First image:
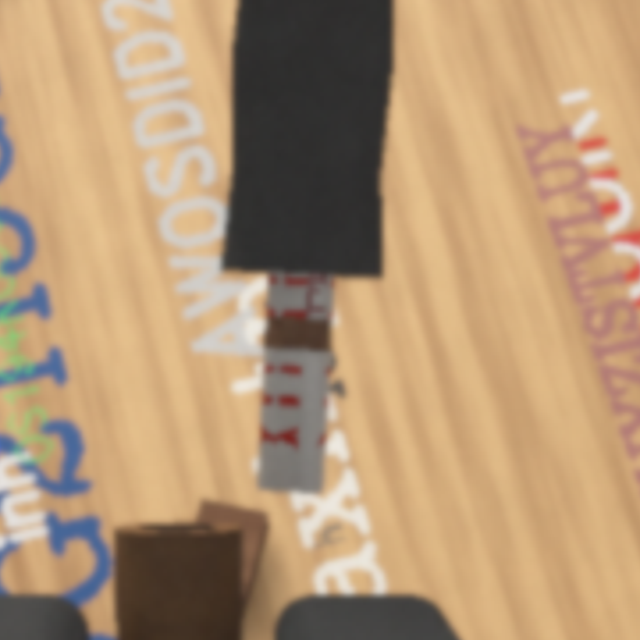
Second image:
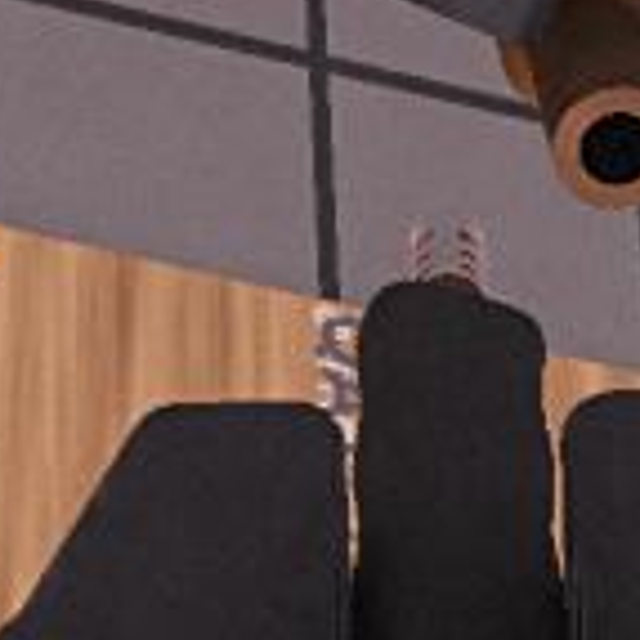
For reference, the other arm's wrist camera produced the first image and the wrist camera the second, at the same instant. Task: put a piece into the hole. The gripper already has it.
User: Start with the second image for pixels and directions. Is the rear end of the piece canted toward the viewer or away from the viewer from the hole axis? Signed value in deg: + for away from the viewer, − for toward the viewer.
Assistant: -1
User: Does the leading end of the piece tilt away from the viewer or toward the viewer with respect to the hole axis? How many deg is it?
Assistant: 1° away
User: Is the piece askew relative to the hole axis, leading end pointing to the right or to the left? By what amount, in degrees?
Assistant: 4° right
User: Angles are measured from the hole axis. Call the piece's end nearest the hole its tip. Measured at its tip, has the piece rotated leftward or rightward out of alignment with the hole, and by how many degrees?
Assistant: Rightward, 4°
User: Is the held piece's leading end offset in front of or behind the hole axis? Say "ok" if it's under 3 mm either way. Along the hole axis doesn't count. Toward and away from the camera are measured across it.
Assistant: ok
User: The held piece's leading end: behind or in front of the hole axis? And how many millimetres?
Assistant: 2.3 mm behind
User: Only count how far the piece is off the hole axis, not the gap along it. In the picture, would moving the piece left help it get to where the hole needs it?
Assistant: No
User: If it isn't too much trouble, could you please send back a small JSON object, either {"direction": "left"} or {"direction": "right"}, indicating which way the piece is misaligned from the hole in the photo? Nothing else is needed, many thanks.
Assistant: {"direction": "left"}
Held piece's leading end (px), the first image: (290, 491)
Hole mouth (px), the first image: (178, 527)
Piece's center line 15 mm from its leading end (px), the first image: (303, 240)
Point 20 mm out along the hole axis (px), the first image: (174, 174)
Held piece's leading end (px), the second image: (446, 240)
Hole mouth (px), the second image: (618, 149)
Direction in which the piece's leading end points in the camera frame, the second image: [0.01, -0.42, 0.91]
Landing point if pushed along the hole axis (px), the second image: (444, 229)
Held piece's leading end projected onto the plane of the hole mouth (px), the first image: (290, 513)
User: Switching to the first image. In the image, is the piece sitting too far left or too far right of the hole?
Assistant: Right
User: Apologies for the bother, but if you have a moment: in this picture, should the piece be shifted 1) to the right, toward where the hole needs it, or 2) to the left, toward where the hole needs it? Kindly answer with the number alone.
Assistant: 2
